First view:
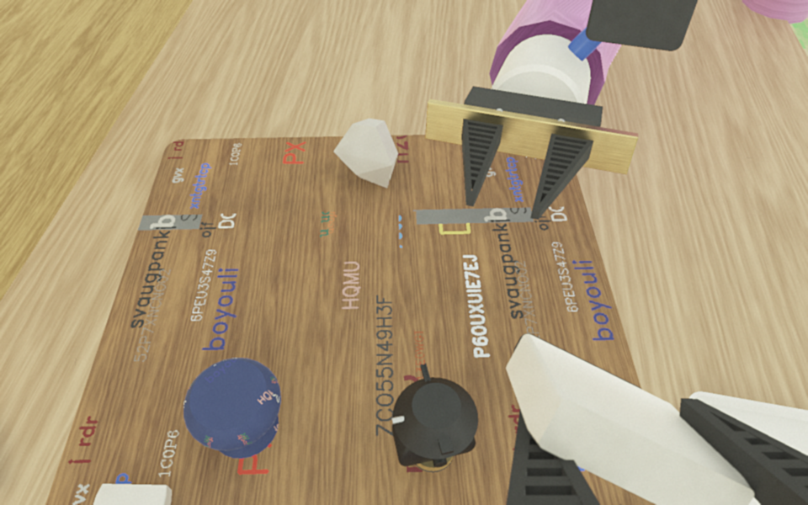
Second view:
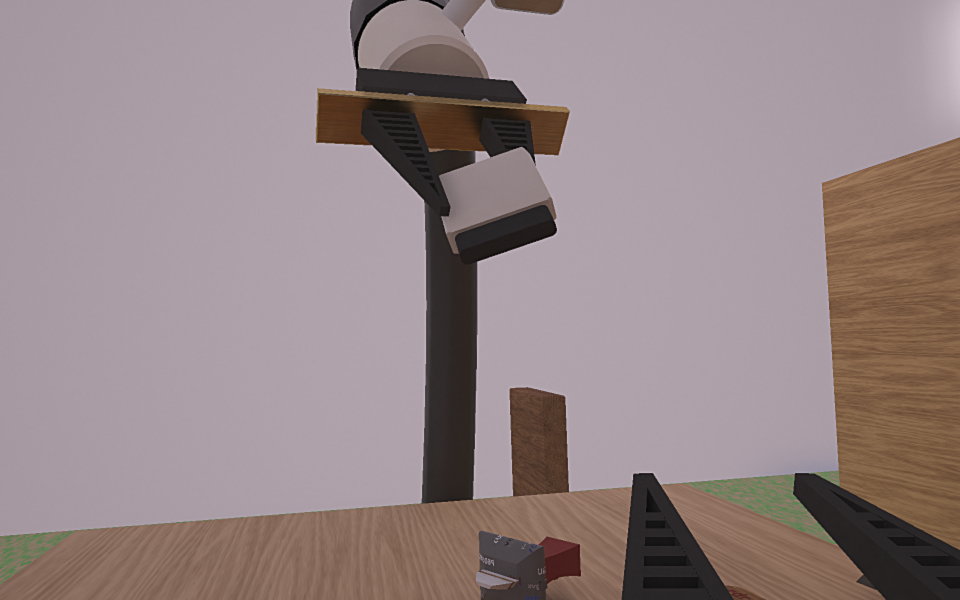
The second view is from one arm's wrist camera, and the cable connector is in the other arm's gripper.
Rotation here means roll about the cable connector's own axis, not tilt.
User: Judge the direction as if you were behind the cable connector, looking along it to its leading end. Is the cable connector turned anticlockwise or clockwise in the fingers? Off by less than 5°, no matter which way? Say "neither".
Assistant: Clockwise
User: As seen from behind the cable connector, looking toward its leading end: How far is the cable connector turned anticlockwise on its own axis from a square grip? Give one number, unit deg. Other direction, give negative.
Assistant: -26
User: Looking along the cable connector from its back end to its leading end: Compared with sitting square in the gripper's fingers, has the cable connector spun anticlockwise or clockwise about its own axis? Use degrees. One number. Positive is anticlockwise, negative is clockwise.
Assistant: -26
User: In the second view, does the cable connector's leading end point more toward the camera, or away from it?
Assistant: Toward
